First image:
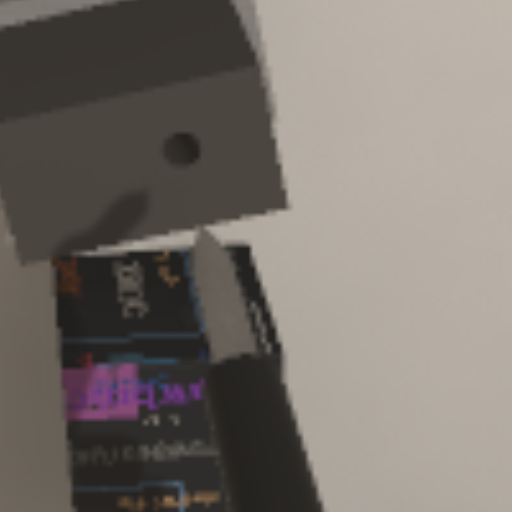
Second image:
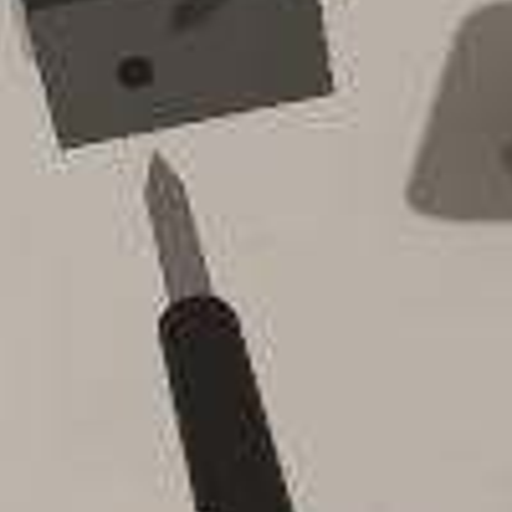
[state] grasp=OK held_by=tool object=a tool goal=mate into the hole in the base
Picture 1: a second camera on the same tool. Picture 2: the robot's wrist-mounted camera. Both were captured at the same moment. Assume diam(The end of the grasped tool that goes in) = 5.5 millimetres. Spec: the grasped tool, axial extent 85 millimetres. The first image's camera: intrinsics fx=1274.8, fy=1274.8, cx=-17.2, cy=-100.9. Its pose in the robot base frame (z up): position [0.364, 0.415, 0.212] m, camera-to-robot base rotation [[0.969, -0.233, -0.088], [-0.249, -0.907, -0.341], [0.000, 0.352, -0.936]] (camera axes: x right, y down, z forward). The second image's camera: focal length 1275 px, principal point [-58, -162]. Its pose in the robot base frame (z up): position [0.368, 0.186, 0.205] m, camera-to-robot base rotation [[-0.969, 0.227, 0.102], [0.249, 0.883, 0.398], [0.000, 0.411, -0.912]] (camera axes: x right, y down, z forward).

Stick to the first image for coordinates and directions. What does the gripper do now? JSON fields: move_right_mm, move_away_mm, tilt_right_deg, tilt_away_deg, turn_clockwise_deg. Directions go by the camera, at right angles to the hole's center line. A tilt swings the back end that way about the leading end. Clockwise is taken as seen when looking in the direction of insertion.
{"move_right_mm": 0.1, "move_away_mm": -0.2, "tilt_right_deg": 0, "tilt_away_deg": 0, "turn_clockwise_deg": 0}
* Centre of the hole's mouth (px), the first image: [181, 149]
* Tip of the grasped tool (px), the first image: [201, 226]
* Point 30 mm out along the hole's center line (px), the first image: [214, 270]
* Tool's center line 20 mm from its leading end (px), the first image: [226, 320]
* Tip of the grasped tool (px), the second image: [155, 153]
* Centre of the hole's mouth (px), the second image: [135, 73]
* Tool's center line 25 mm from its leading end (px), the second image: [187, 282]
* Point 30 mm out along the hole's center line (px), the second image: [166, 203]
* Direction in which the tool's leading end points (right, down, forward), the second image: [-0.01, -0.41, 0.91]
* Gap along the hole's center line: 19.8 mm
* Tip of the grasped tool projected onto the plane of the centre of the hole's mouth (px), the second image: [135, 71]
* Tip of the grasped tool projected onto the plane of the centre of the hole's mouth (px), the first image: [181, 151]
